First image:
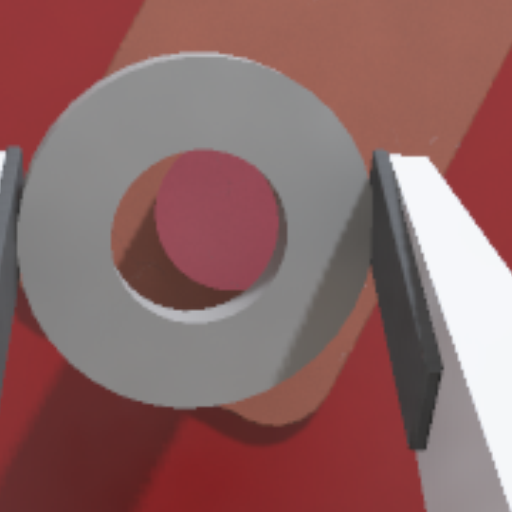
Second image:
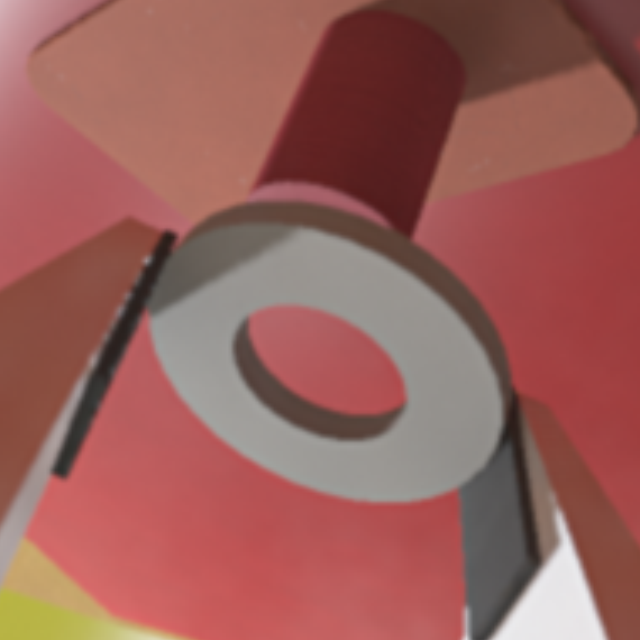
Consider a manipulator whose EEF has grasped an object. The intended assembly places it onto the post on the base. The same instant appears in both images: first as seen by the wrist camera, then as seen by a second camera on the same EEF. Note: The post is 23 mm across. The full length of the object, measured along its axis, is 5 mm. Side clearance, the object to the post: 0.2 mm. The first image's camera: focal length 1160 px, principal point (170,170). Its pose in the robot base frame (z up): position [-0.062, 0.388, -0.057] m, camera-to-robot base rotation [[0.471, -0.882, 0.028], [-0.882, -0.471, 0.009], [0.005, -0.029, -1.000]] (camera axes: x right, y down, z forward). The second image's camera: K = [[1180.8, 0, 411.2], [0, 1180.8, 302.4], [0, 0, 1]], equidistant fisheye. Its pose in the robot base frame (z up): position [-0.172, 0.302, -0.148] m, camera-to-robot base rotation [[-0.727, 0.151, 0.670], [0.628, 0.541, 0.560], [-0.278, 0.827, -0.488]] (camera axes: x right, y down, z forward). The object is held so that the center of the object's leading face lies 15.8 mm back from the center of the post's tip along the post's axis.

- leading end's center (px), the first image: (193,227)
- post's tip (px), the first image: (232,213)
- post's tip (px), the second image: (323,236)
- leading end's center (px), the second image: (332,349)
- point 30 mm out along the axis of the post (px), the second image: (247,431)
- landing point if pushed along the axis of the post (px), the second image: (369,249)
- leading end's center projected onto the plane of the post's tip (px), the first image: (191,225)
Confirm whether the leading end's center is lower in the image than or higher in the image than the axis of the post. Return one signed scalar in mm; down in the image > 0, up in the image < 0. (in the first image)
2
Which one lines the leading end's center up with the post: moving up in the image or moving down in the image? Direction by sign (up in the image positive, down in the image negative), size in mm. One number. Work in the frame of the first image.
2
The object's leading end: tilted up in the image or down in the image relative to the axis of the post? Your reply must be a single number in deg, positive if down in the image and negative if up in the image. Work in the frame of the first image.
-14
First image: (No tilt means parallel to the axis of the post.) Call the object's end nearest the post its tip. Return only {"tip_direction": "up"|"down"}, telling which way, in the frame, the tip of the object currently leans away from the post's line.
{"tip_direction": "up"}
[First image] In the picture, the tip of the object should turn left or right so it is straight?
right
